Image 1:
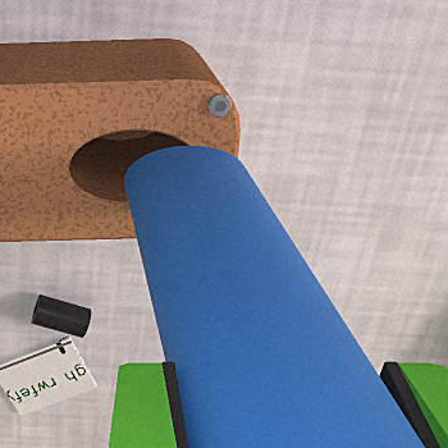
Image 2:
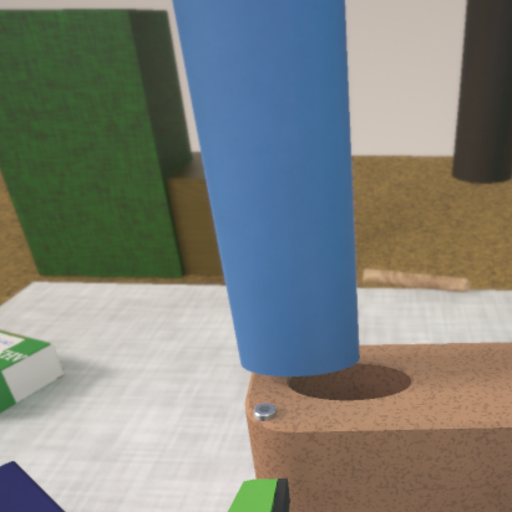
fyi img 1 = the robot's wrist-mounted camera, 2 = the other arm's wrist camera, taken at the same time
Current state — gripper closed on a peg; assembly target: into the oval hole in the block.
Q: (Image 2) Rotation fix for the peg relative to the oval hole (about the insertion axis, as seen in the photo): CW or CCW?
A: CCW

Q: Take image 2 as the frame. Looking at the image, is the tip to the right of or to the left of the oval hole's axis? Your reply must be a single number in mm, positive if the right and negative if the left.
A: -11.8

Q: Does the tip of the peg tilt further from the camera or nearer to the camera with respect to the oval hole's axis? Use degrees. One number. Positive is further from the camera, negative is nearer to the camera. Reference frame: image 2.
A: -1.7

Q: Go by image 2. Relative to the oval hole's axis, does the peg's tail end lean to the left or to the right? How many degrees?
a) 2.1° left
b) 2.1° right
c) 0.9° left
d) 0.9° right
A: a

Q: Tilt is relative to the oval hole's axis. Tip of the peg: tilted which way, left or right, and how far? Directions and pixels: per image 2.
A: 2.1° to the right

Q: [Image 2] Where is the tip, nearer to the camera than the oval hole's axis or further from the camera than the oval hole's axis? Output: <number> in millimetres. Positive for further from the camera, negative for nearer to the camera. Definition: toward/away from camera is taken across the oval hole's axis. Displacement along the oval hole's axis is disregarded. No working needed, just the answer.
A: 1.8

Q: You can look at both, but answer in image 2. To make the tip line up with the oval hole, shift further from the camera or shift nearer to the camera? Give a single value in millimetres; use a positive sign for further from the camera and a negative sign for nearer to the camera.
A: -1.8
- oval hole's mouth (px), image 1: (132, 167)
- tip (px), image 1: (185, 179)
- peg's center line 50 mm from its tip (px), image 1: (233, 291)
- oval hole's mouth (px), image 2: (350, 379)
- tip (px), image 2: (300, 359)
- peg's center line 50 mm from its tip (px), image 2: (272, 116)
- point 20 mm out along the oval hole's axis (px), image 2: (349, 301)
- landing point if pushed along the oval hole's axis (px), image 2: (301, 377)
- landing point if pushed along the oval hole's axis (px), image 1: (183, 172)

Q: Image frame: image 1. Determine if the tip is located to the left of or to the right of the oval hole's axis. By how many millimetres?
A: right, 11.0 mm
